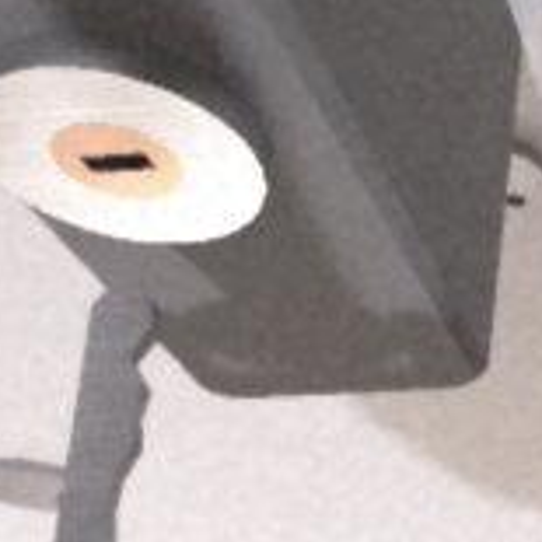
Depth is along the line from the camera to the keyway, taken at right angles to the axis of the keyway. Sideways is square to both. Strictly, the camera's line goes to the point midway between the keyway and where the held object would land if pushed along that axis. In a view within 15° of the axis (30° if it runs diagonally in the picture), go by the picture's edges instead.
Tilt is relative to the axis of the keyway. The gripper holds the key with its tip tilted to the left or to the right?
The tip is tilted to the left.
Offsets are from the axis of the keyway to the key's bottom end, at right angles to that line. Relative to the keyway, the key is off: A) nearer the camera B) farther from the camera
B
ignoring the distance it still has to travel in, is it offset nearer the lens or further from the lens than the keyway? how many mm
further from the lens, 9.9 mm
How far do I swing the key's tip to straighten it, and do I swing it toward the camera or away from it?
3°, toward the camera
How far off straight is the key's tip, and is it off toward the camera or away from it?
3°, away from the camera
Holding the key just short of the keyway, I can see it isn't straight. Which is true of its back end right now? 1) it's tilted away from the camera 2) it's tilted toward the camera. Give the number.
2
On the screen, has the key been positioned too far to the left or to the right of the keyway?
It has been positioned too far to the right.
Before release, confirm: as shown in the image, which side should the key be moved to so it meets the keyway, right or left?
Left
